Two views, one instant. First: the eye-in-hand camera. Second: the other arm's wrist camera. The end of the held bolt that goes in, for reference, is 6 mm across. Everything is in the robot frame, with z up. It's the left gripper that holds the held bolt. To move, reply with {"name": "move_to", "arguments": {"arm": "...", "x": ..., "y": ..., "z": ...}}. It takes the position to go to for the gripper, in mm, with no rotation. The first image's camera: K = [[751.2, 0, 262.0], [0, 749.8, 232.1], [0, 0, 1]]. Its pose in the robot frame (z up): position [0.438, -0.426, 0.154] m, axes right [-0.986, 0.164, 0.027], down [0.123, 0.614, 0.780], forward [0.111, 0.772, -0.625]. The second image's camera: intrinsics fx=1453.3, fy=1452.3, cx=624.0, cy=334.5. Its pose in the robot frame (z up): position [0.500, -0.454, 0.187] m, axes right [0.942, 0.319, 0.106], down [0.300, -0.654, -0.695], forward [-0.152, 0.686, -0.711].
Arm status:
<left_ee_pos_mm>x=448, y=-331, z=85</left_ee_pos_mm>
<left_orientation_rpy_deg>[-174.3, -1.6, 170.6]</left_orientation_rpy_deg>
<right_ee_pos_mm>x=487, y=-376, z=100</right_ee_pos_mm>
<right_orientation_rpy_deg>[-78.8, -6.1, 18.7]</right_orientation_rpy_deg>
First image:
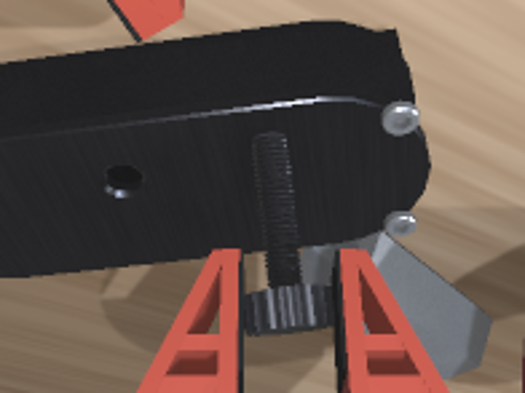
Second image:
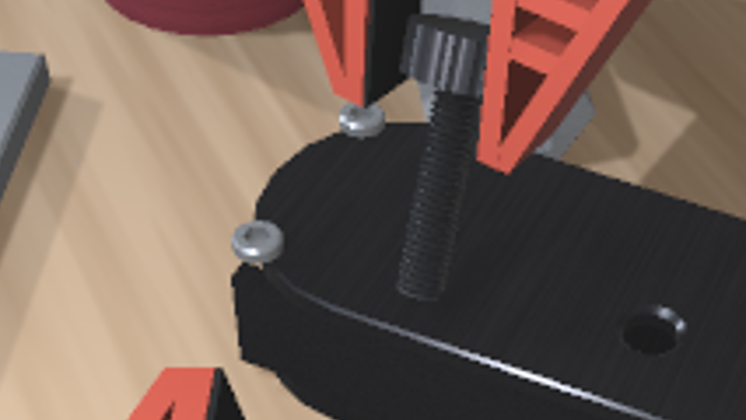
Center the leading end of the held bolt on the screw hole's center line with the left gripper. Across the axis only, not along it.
{"name": "move_to", "arguments": {"arm": "left", "x": 475, "y": -324, "z": 85}}
